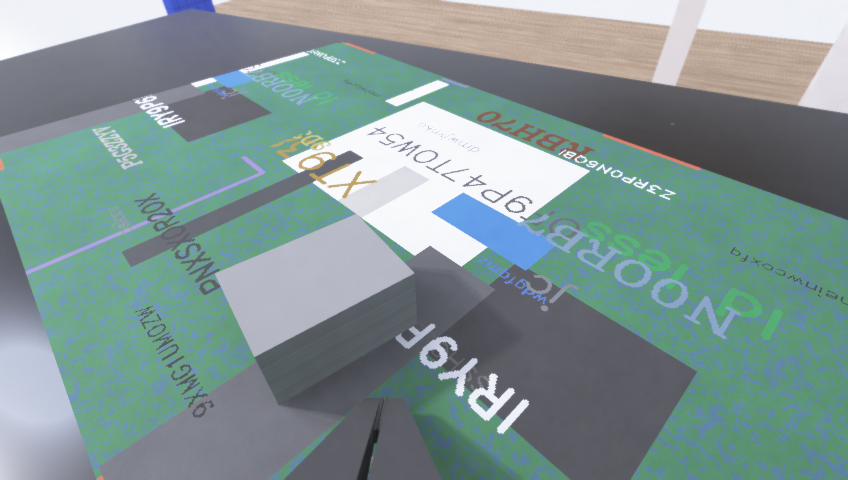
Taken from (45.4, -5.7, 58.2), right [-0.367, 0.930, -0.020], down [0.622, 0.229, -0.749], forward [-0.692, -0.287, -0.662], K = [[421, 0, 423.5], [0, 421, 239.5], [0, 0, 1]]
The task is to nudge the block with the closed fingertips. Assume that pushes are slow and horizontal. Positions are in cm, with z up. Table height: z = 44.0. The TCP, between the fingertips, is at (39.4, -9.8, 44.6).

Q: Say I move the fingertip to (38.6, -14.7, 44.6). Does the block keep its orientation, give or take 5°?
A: No
